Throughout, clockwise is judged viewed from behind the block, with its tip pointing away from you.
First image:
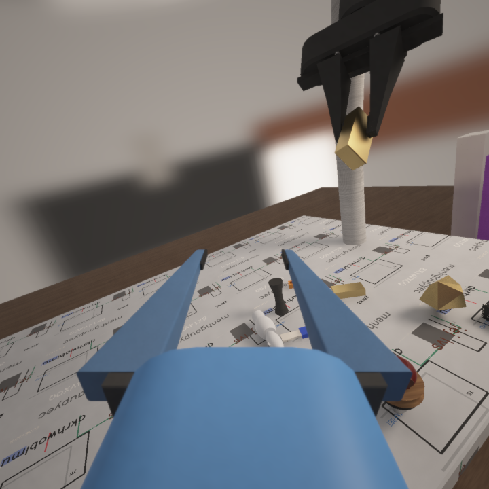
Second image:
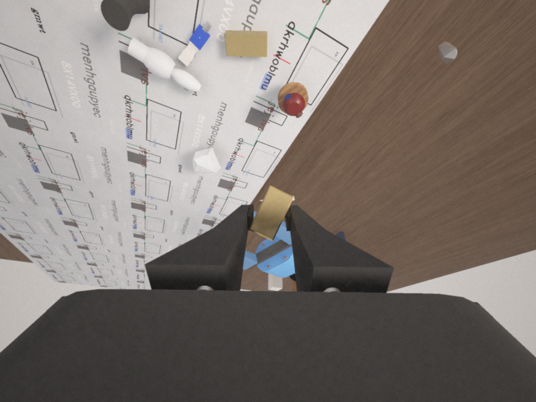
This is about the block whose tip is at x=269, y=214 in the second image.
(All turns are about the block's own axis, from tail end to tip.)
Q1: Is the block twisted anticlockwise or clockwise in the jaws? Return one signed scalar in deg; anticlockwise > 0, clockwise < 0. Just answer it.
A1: -25
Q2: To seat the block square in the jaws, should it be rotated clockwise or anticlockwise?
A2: Anticlockwise
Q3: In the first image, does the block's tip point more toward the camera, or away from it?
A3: Toward
